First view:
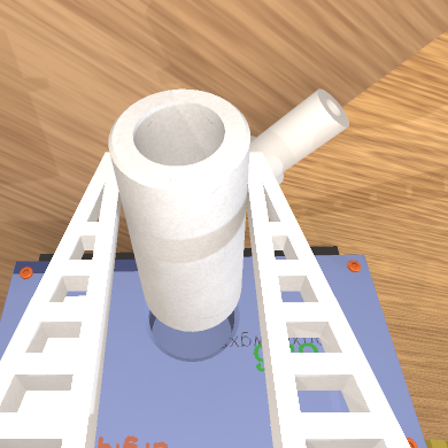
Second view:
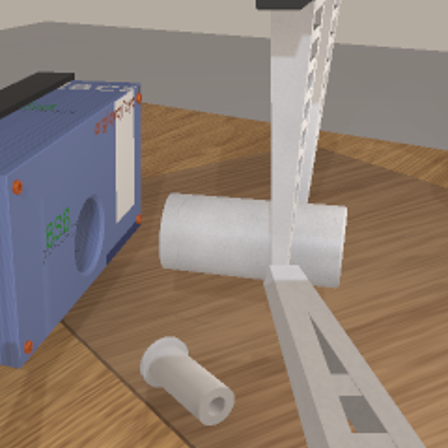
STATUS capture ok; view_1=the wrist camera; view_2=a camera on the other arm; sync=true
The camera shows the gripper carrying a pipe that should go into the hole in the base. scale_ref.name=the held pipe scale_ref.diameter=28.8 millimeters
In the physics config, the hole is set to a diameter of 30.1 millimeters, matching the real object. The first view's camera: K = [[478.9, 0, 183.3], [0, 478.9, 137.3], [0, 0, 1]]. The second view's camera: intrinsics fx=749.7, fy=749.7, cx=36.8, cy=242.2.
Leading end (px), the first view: [192, 282]
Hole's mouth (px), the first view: [191, 312]
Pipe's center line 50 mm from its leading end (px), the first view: [182, 170]
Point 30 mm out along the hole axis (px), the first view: [191, 267]
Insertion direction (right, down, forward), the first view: [0.01, 0.71, 0.70]
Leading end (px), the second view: [168, 230]
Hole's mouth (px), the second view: [90, 235]
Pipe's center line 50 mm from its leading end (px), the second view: [307, 244]
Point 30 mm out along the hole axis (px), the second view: [163, 245]
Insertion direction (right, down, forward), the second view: [-0.91, -0.12, 0.41]
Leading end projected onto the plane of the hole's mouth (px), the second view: [89, 221]
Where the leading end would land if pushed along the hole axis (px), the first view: [192, 330]
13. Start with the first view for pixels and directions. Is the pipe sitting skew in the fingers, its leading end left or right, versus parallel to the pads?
Right
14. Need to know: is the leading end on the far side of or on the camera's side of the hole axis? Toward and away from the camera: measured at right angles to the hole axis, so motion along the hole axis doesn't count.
Camera's side
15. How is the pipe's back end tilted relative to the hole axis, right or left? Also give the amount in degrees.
Left, 2°
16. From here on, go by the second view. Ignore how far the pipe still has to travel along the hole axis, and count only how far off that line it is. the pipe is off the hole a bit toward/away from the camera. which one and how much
toward, 3 mm
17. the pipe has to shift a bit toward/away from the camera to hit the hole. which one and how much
away, 3 mm
